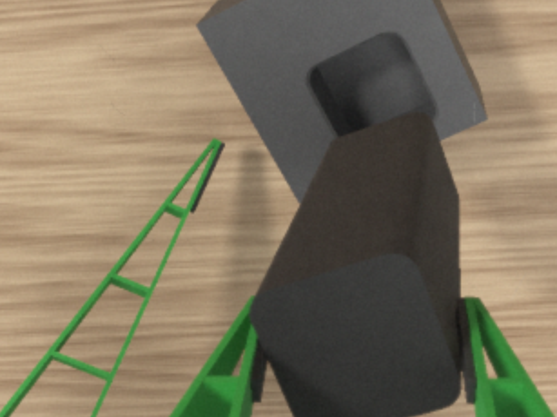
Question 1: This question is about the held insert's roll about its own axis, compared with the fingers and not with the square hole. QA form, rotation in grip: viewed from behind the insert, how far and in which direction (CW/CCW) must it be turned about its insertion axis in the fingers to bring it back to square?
20° CW
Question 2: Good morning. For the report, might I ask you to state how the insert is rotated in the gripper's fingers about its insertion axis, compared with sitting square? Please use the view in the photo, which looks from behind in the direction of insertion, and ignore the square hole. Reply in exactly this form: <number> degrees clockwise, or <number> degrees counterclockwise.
20 degrees counterclockwise
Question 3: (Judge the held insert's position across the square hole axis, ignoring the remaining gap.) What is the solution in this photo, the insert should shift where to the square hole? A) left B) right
A
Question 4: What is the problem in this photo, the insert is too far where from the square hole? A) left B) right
B
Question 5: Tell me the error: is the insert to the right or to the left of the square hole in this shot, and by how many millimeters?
To the right, 7.6 millimeters
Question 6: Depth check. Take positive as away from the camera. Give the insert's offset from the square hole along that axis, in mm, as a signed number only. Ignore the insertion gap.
+12.2
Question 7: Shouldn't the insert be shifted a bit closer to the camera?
Yes
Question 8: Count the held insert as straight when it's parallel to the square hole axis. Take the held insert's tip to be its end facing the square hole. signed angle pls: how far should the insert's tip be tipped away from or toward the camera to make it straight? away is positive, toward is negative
-5°
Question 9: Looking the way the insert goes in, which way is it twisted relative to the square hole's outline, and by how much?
Clockwise, 6°
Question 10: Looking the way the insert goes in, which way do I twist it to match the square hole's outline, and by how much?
Counterclockwise, 6°
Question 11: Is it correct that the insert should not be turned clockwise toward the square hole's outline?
Yes
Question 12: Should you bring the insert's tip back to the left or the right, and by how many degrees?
The left, 3°
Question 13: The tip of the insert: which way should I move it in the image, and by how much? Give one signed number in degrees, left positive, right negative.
3°
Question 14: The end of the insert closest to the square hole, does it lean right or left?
It leans right.
